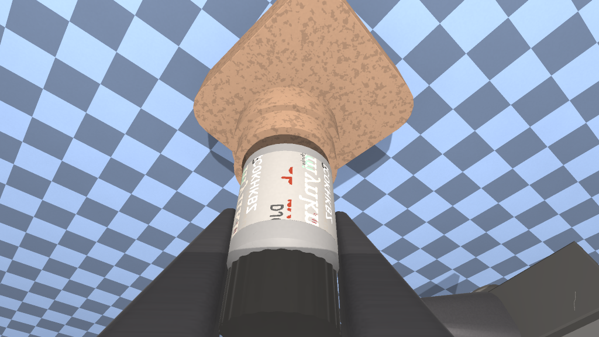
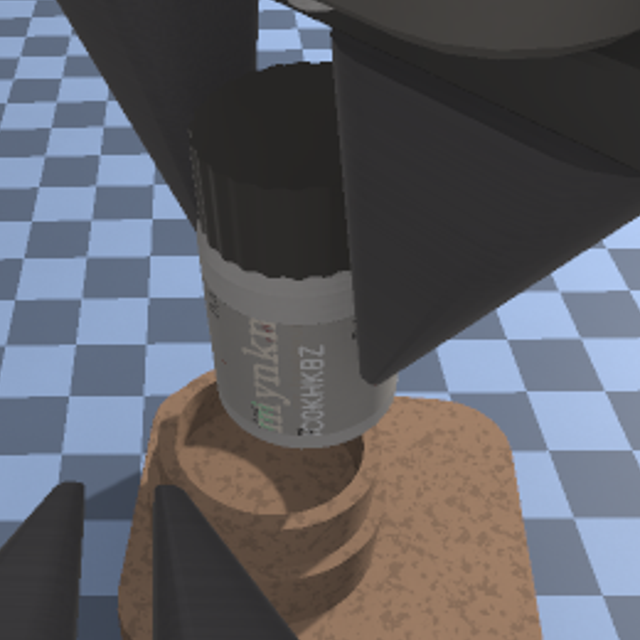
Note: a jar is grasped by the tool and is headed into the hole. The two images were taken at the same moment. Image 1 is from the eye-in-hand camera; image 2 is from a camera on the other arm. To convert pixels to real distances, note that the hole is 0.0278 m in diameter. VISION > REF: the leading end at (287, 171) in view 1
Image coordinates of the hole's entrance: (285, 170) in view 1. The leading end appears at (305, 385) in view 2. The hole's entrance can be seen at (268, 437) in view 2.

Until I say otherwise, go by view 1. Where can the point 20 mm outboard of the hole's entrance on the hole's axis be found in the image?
(283, 218)
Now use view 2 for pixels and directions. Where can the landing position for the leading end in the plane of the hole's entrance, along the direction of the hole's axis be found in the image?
(301, 420)
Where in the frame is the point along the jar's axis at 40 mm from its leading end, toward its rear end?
(300, 152)
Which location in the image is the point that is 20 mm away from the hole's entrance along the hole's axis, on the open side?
(275, 338)
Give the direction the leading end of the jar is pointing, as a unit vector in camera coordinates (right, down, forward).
[0.14, 0.65, 0.74]
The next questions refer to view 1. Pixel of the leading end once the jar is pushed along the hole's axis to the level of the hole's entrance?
(288, 155)
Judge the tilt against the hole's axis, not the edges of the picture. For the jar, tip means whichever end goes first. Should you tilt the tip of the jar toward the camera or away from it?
away
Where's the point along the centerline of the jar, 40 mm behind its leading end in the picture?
(280, 313)
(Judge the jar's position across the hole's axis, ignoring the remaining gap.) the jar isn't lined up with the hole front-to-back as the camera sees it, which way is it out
forward, toward the camera
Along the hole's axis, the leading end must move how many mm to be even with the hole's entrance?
7.5 mm
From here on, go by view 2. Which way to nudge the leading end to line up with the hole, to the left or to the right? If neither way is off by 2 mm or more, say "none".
Left
